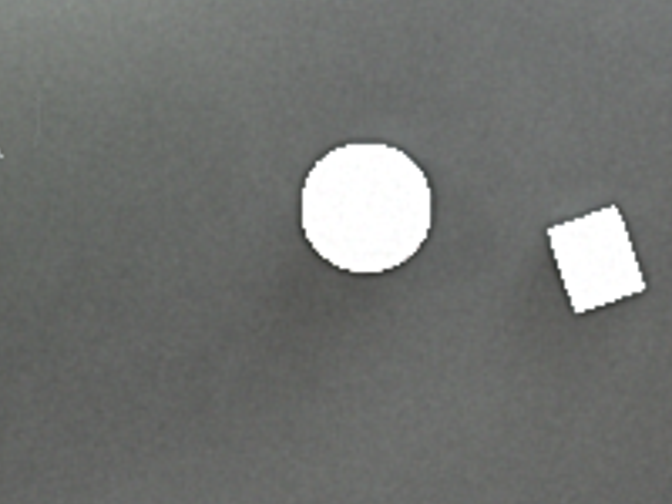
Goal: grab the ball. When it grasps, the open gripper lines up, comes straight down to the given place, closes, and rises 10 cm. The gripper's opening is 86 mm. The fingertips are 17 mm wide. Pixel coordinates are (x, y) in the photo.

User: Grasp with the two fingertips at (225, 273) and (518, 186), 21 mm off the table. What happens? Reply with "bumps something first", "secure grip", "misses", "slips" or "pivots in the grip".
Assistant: secure grip
